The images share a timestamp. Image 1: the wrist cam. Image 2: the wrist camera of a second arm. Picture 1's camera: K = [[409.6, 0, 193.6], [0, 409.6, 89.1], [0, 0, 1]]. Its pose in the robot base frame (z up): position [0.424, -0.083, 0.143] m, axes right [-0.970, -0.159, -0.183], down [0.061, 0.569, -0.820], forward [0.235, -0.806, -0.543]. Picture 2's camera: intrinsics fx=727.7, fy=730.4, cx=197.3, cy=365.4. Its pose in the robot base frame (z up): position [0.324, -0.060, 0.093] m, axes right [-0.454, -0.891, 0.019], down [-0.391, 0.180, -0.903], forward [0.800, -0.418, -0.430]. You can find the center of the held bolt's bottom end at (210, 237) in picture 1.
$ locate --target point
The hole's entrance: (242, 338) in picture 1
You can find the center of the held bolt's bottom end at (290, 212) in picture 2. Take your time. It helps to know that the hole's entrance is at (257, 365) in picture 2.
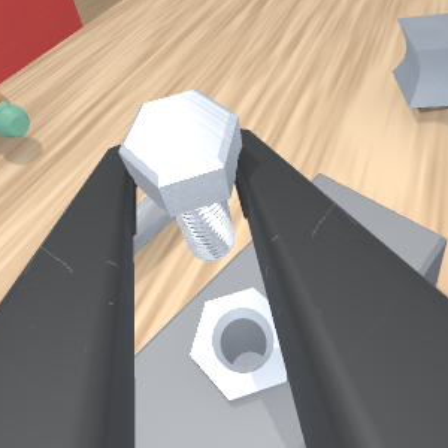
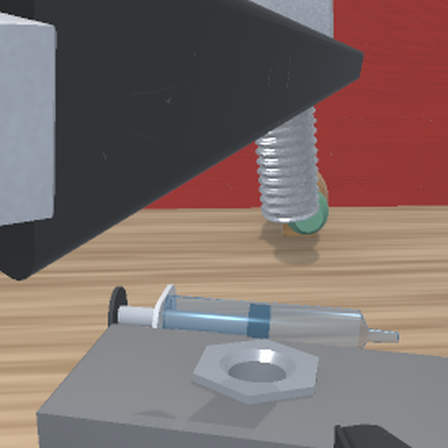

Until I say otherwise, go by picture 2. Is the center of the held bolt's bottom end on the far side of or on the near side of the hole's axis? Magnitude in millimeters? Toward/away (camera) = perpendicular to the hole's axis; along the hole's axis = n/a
far side, 8.5 mm
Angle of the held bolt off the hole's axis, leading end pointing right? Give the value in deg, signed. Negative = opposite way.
7.8
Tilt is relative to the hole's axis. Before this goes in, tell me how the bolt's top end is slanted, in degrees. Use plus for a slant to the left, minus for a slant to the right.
+7.8°
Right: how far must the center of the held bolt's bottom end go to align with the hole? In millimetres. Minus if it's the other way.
-4.6
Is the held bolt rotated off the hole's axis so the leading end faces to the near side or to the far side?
far side
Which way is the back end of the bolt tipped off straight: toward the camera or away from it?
The back end is tipped toward the camera.
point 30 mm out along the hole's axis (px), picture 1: (226, 272)
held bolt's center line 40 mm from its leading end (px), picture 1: (179, 136)
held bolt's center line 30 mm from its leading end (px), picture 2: (279, 54)
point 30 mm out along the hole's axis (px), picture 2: (266, 223)
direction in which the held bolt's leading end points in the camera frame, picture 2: [0.13, 0.83, 0.54]
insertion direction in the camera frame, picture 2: [-0.02, 0.90, 0.43]
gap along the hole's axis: 30.4 mm
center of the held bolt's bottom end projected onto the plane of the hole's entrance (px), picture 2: (280, 349)
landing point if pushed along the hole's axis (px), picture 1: (228, 304)
